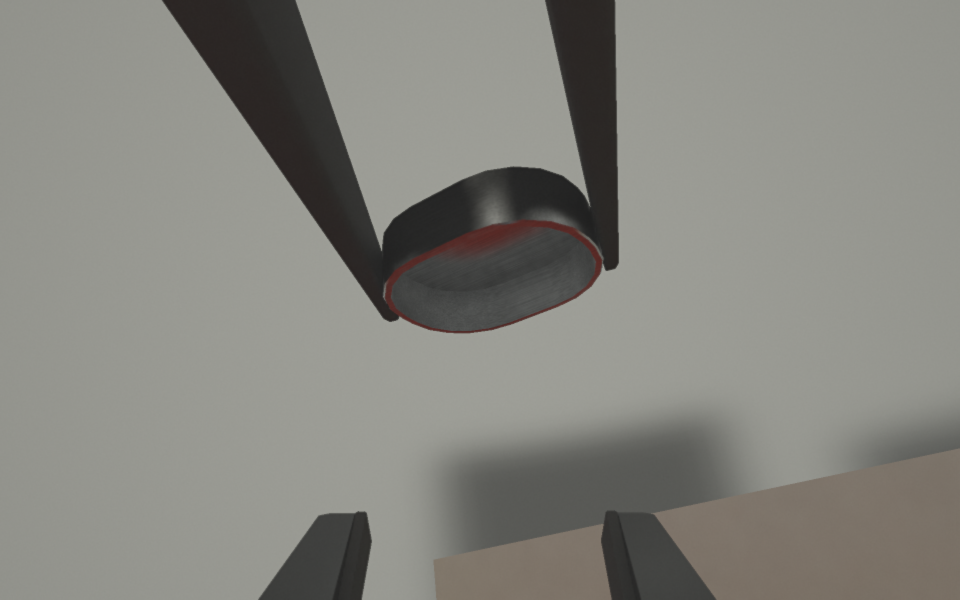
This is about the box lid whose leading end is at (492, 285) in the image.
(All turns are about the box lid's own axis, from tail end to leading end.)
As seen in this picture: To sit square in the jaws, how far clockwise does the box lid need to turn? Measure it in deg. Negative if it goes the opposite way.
18.2

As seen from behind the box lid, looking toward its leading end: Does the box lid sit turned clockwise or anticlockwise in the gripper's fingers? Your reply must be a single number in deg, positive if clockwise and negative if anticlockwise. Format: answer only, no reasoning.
18.2

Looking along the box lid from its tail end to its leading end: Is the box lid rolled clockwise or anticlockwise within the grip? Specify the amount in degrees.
18.2° clockwise
